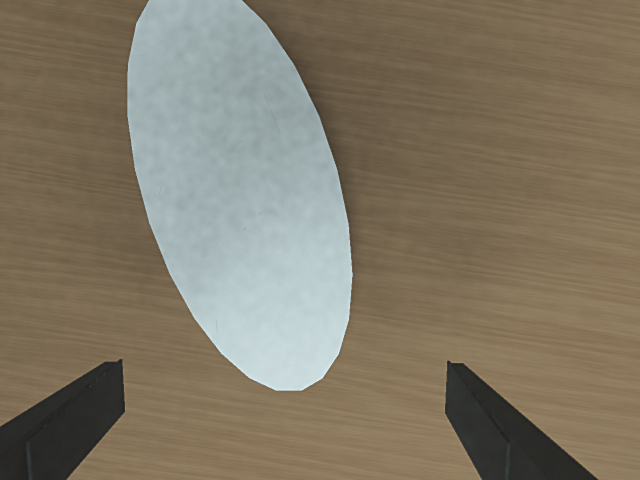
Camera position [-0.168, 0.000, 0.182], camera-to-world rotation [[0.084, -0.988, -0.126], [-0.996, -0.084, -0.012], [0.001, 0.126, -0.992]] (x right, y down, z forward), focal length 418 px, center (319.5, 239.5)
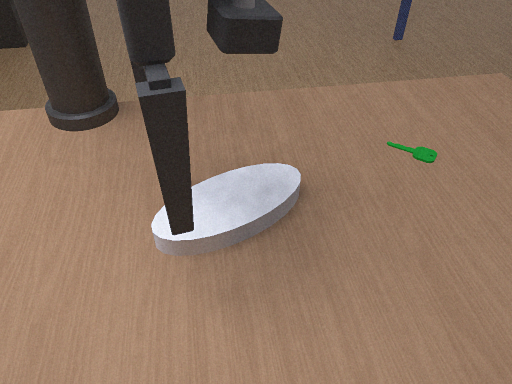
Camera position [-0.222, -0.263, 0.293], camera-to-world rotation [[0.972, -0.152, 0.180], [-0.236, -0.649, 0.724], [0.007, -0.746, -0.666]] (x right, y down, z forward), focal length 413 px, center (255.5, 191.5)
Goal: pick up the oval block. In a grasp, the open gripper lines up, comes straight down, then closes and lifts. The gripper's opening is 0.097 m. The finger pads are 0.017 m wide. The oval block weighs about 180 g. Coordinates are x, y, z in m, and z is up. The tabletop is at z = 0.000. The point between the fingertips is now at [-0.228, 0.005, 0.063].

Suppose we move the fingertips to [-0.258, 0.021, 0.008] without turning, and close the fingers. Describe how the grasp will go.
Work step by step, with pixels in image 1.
Open fingertips: [145, 387] and [365, 388]
Their height above the table: 0.008 m
Way in: clear.
The fingers overlap it by 0.013 m from their tips.
They only catch its edge, so the first finger pushes it aside.
Answer: A finger catches its edge, and pushes it aside.
